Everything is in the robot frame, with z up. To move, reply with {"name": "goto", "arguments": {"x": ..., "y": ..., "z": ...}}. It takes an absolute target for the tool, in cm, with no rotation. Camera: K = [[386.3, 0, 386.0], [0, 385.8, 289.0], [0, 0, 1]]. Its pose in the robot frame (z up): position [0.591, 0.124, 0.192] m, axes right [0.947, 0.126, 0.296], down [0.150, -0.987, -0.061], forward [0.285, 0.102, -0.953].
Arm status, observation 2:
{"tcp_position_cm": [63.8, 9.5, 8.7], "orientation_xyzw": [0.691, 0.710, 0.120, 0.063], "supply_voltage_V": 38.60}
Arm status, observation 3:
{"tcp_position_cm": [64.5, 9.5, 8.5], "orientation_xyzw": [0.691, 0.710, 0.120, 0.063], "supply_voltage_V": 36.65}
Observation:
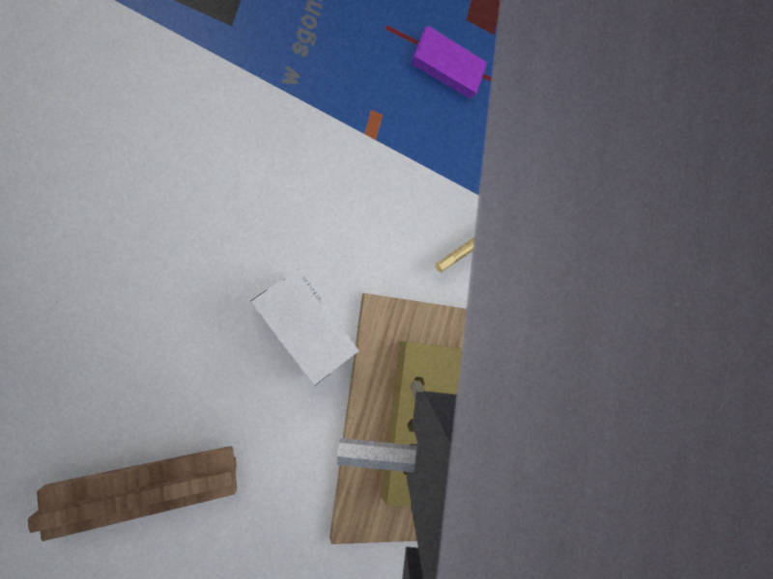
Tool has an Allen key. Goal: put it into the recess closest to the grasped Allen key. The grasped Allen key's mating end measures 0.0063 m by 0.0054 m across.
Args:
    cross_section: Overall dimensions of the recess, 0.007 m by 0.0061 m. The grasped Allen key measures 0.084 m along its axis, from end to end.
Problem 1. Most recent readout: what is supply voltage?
36.65 V
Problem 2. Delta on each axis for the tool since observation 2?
[0.7, 0.0, -0.2]
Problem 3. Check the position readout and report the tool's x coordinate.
64.5 cm
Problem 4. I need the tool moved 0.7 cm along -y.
{"name": "goto", "arguments": {"x": 64.5, "y": 8.8, "z": 8.5}}
